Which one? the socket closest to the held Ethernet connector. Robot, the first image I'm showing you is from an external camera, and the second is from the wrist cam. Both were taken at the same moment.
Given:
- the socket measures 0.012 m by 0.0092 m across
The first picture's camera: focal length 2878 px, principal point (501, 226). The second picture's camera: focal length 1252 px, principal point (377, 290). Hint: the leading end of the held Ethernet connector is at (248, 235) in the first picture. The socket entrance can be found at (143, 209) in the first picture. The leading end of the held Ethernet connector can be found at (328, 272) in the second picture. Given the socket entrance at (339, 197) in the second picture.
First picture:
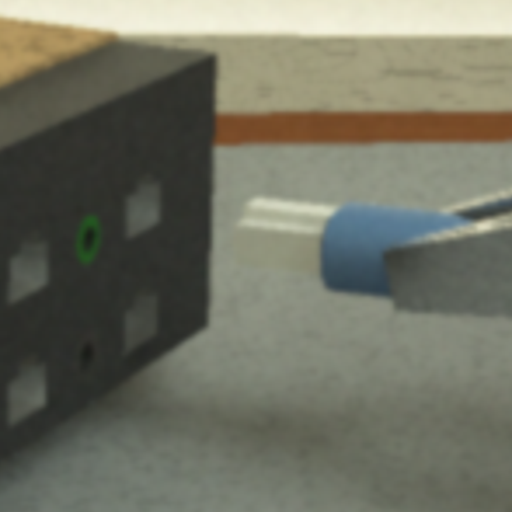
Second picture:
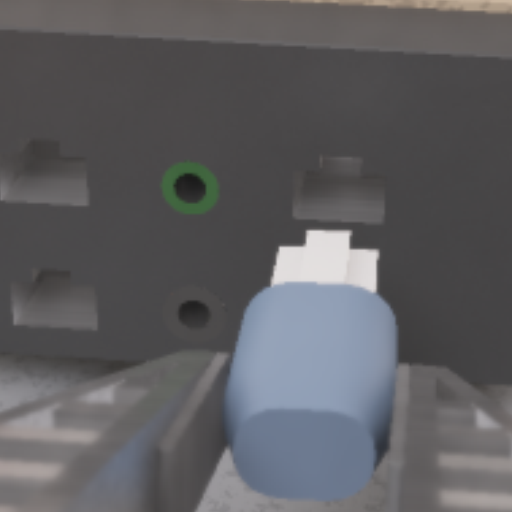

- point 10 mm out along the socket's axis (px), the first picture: (200, 218)
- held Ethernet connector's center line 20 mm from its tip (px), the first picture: (366, 249)
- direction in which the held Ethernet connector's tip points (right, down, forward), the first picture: [-0.96, -0.11, 0.27]
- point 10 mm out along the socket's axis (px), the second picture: (332, 229)
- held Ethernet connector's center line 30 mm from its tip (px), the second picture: (310, 407)
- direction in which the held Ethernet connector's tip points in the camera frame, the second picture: [0.02, -0.46, 0.89]
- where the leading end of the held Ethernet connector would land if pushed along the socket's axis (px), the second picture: (340, 209)
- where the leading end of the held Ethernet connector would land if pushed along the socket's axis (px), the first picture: (144, 219)

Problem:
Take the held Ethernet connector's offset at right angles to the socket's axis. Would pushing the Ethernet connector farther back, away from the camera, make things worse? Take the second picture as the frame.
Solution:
Yes

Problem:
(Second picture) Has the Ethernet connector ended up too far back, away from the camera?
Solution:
Yes

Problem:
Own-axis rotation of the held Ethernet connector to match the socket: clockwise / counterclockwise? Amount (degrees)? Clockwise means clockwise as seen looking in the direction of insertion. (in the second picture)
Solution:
0.0°

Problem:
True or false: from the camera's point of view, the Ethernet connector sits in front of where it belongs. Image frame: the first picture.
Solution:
False
